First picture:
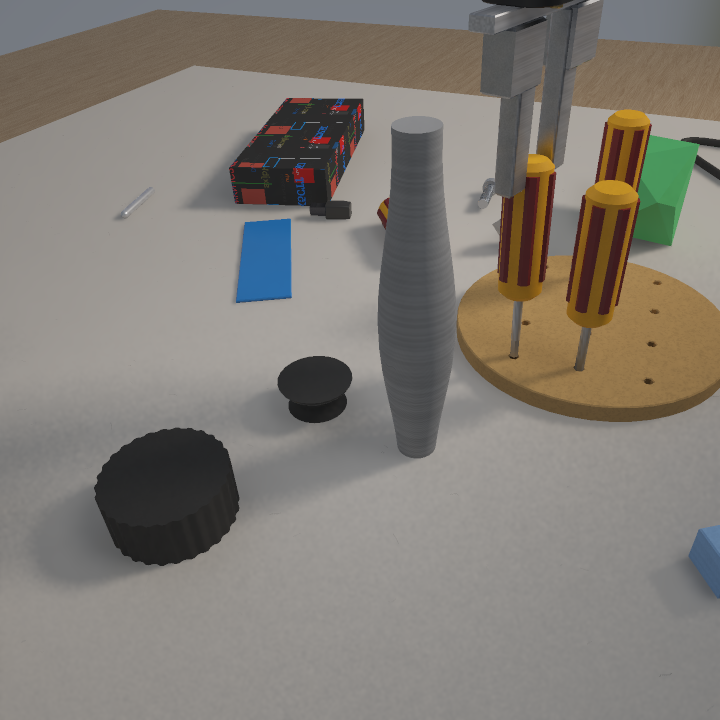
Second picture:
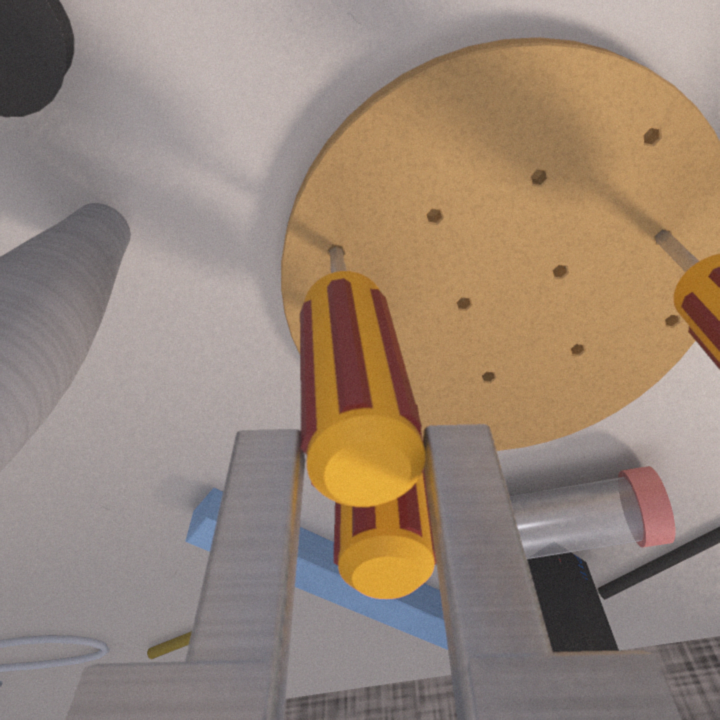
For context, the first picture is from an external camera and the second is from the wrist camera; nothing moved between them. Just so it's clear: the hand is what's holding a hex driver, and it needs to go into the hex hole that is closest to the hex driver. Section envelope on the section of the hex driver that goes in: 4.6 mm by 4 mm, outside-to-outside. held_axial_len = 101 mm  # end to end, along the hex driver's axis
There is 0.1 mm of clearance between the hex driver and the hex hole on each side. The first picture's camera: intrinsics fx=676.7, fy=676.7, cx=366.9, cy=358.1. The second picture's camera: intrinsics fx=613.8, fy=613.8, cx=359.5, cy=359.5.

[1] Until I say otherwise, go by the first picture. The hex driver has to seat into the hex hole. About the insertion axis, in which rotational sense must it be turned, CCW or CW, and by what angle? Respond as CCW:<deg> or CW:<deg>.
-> CCW:20
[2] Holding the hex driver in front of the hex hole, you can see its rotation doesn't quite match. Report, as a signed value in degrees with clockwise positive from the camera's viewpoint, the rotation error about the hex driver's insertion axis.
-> +20 degrees
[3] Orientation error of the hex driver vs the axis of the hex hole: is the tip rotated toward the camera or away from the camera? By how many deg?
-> toward, 6°
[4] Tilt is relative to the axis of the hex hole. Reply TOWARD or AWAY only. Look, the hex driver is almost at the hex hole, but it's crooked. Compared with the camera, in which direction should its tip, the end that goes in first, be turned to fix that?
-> AWAY
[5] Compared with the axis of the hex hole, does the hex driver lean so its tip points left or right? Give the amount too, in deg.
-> right, 1°
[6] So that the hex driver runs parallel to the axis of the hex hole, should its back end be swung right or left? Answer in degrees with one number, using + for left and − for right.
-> -1
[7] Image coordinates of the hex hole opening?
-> (513, 356)
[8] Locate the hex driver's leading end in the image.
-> (513, 355)
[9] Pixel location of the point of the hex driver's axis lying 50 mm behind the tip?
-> (521, 266)
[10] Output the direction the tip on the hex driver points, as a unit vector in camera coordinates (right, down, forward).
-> [0.04, 0.85, 0.53]
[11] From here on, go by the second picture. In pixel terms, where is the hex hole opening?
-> (336, 252)
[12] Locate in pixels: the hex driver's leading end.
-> (336, 253)
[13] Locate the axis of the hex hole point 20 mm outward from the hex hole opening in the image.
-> (335, 282)
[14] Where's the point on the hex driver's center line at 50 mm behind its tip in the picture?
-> (347, 330)
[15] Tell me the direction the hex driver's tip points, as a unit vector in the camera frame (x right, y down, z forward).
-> [-0.09, -0.52, 0.85]
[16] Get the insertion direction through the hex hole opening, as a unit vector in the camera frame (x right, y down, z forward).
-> [-0.01, -0.58, 0.81]
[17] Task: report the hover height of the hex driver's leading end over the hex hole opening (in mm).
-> 0.3 mm
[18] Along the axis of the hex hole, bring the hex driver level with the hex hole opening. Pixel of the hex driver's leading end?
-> (336, 252)
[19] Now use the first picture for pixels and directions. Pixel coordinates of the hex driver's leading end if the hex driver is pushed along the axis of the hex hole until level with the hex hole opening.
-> (513, 356)
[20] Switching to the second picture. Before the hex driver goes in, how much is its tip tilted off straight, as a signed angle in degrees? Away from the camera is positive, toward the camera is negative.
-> +4°
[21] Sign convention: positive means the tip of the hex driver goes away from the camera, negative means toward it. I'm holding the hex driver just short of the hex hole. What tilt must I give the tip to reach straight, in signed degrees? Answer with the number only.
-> -4
